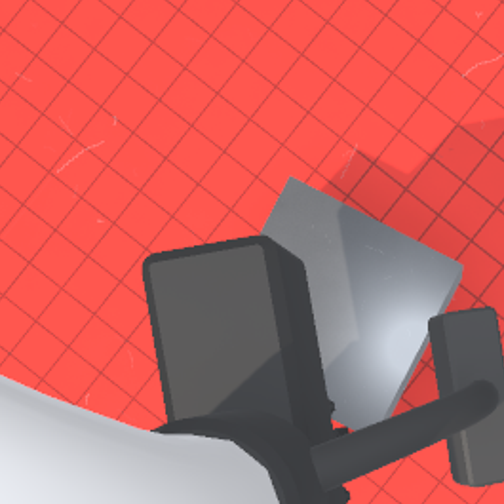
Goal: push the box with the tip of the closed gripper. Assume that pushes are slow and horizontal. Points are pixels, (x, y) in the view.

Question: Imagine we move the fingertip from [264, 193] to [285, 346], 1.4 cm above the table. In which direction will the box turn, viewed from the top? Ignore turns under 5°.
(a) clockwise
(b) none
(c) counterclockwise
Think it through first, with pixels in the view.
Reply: In the view, it goes mostly down.
The center of mass is at [339, 311]. Projected to the push's height, it's at [343, 313].
The push's line passes left of the center of mass.
Pushing down, left of the center of mass, turns it counterclockwise.
Answer: c
